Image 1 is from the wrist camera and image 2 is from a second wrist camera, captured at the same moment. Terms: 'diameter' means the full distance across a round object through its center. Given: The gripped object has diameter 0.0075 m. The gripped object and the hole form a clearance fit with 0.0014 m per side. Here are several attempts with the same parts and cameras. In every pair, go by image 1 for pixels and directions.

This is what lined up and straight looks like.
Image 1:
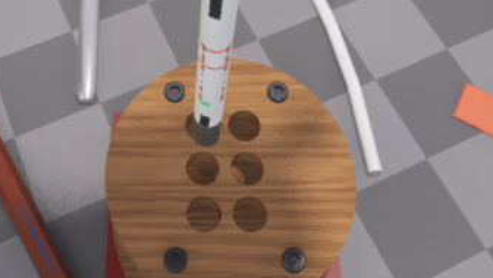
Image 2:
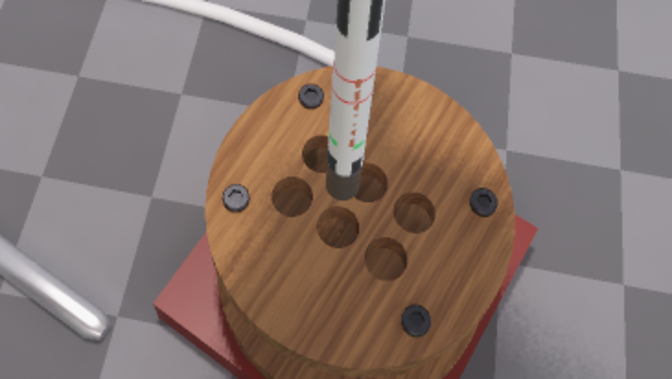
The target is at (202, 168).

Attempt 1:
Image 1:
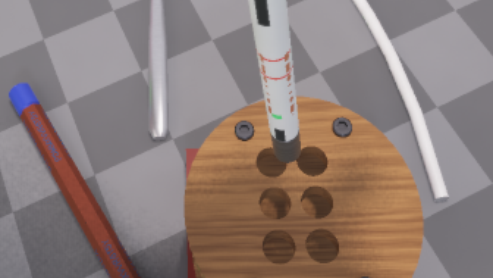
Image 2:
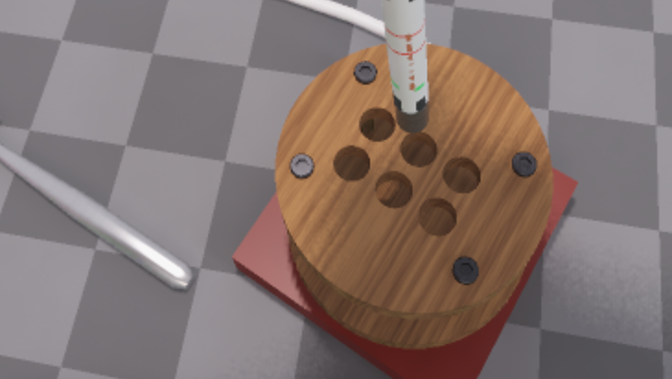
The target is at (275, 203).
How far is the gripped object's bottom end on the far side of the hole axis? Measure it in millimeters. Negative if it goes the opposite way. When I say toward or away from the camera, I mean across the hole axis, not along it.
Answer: -2.4

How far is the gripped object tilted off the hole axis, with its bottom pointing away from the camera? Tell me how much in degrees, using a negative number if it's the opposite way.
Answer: 0

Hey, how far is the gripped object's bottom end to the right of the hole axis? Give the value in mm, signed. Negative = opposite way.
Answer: 2.4

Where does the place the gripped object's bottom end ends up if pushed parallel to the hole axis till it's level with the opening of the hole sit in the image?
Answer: (281, 211)

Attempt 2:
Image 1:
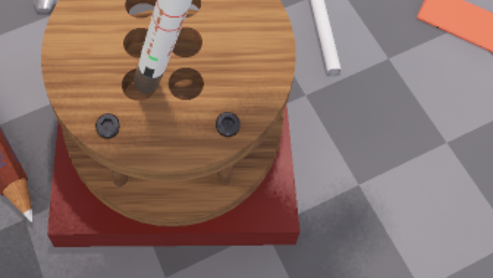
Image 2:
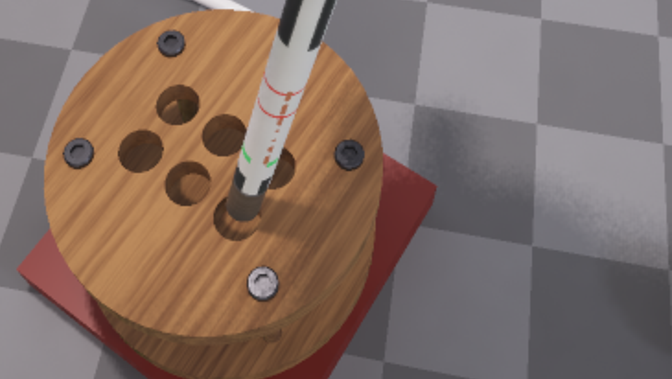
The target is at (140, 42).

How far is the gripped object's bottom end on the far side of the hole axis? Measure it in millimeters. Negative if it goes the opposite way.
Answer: -13.8

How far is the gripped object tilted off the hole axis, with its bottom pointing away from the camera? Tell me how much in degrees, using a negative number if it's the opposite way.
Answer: 9

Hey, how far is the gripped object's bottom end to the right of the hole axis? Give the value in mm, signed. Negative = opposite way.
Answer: 0.3

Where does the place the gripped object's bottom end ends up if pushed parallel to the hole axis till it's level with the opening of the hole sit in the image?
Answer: (146, 84)

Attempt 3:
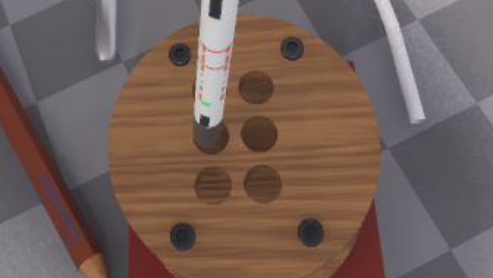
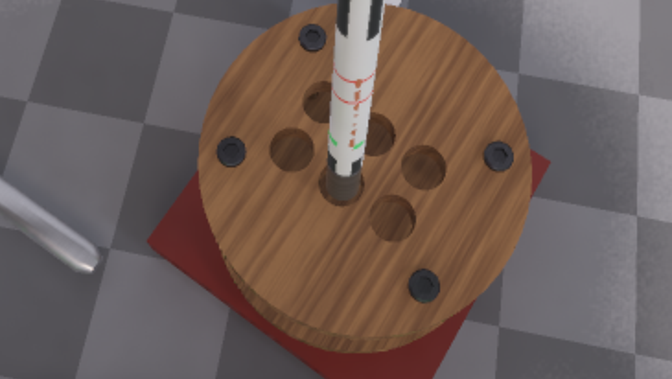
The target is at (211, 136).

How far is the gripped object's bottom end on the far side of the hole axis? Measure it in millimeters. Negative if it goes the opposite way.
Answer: -0.5

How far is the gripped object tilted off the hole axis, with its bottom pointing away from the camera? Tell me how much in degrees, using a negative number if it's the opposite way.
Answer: -3

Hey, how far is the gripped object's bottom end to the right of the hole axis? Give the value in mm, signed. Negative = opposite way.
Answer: -1.3

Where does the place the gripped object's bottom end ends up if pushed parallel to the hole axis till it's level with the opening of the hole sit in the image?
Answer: (207, 139)
